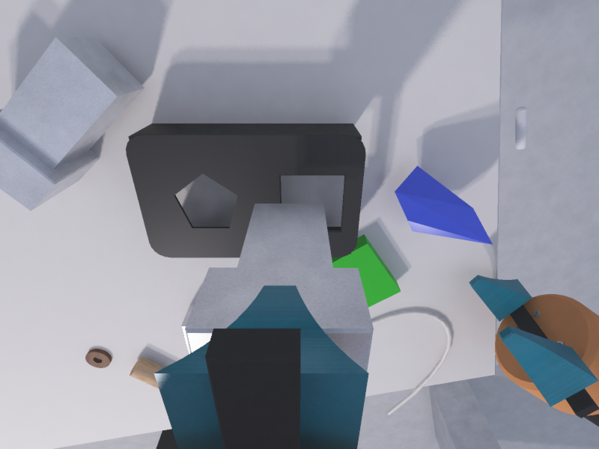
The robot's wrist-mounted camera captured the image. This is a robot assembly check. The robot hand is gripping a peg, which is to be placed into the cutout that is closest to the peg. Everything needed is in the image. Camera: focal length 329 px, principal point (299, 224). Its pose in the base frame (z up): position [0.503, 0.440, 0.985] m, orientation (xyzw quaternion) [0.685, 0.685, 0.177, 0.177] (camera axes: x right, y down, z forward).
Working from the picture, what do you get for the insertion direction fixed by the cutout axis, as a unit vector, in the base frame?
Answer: [0.00, 0.00, -1.00]
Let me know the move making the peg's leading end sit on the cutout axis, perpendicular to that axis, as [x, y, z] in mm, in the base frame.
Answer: [0.8, 15.4, 0.0]
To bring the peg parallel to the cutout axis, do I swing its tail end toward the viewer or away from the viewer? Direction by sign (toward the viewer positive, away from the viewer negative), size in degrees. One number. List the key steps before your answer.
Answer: If it were straight, the peg would be seen about 30° from end-on
It's seen about 31° from end-on
Its tail end leans 31 - 30 = 1° away from the viewer, so its tip points toward the viewer
So: +1
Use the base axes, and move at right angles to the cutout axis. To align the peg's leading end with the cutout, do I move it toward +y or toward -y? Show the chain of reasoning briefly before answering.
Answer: Move to the right ≈ 15.4 mm, along [-0.02, 1.00, 0.00]
Move away from the viewer ≈ 1.0 mm, along [1.00, 0.02, 0.00]
y: 15.4 × 1.0 + 1.0 × 0.02 = 15.4 mm
So: +y
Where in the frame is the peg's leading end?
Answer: (289, 232)
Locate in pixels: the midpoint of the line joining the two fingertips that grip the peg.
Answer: (282, 358)
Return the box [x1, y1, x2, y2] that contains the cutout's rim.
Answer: [280, 175, 344, 231]
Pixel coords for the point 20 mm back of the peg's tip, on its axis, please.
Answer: (288, 250)
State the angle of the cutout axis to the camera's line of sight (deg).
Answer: 26
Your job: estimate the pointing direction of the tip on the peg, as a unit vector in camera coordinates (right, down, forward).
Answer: [0.00, -0.48, 0.87]
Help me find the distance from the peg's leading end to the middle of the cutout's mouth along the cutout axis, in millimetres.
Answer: 41.9
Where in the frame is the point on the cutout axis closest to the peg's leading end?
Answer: (314, 234)
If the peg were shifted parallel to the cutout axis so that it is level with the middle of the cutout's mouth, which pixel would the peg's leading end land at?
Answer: (291, 204)
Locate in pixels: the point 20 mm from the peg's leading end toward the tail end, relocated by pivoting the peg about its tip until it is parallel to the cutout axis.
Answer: (288, 250)
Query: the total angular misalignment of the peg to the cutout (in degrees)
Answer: 0
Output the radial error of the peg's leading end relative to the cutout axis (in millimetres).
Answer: 15.4
